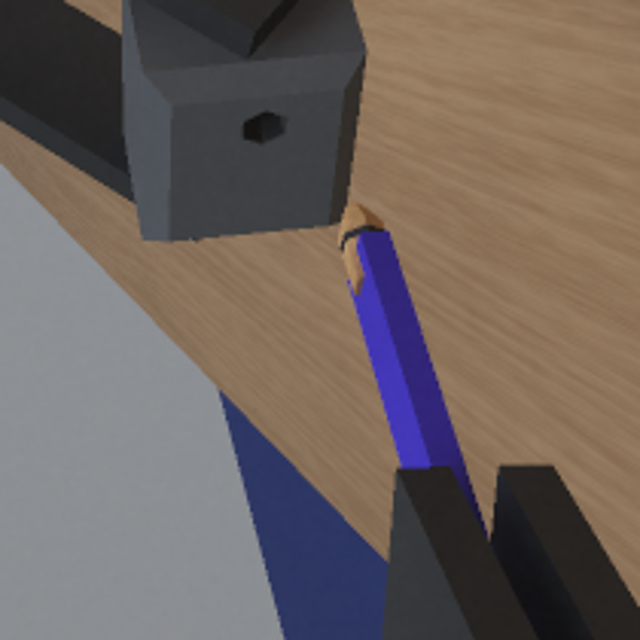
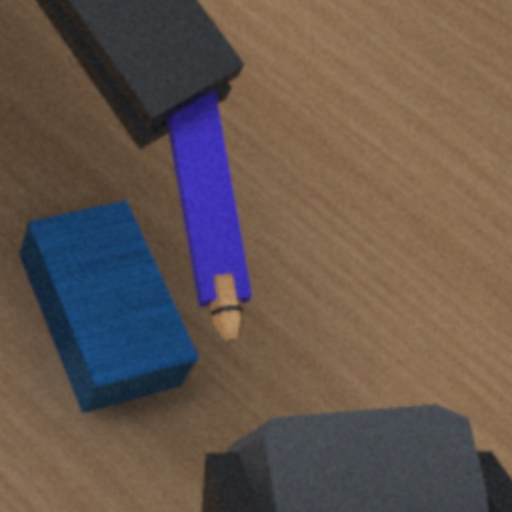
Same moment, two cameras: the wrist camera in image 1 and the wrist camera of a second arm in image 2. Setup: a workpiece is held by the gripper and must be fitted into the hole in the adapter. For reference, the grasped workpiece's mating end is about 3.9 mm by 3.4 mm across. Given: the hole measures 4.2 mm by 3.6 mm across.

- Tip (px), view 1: [353, 208]
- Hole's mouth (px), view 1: [264, 128]
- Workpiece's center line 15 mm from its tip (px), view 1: [399, 358]
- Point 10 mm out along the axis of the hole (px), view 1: [286, 216]
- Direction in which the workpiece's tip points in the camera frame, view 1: [-0.09, -0.73, 0.67]
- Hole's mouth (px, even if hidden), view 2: [284, 428]
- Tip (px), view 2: [232, 340]
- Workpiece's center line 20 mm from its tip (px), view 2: [205, 190]
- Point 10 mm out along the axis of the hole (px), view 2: [269, 344]
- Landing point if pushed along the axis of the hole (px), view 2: [248, 438]
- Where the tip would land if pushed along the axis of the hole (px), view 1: [324, 101]
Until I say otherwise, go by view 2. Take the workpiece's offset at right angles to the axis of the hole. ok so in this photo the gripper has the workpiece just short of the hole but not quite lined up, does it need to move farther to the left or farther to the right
farther to the right
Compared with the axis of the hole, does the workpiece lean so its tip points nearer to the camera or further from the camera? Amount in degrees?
Nearer, 1.2 deg
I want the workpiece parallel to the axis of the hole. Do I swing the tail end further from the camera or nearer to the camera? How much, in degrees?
Nearer, 1.2 deg
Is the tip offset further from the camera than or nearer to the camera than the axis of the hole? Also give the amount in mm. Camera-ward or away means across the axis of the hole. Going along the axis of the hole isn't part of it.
Further, 3.8 mm
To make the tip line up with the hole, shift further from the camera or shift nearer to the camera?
Nearer
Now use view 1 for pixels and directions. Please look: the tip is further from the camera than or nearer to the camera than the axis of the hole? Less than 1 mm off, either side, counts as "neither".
Nearer
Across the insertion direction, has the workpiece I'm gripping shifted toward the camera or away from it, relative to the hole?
It has shifted toward the camera.
